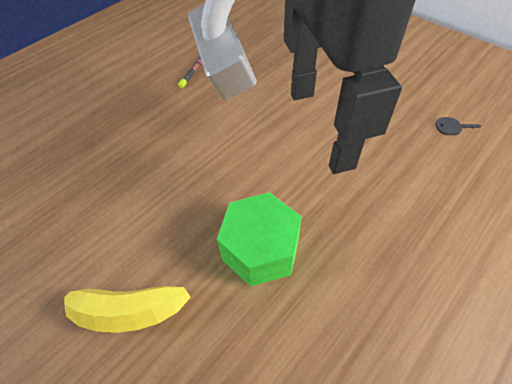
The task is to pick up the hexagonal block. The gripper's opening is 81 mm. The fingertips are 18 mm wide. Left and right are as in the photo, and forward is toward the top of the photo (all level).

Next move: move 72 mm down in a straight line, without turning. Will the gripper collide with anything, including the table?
No
